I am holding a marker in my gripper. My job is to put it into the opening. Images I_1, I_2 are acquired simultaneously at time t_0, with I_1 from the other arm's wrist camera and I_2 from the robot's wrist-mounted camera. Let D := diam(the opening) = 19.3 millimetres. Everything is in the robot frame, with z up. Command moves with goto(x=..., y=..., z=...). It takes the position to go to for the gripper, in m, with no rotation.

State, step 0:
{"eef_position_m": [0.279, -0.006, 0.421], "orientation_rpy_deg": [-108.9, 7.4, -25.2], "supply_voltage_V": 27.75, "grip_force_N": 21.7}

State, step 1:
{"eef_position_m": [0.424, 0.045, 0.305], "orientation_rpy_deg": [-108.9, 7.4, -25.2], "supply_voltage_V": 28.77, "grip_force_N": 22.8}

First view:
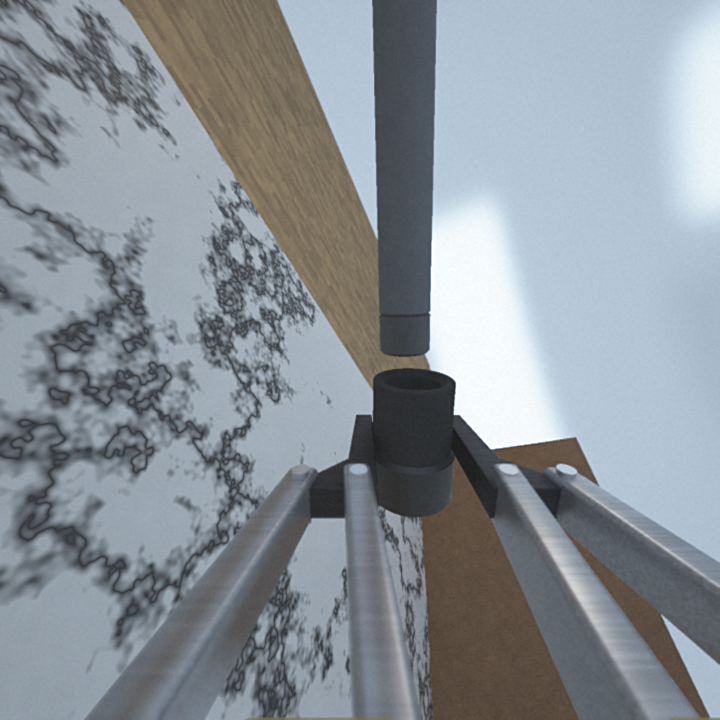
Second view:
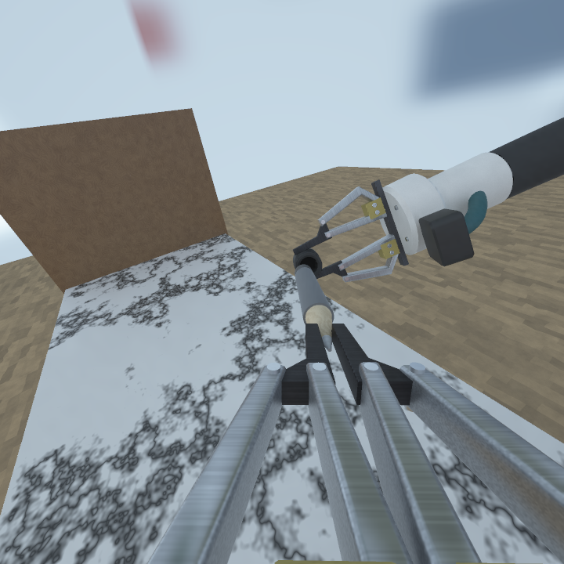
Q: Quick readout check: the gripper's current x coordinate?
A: 0.424 m
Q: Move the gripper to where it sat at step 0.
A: goto(x=0.279, y=-0.006, z=0.421)
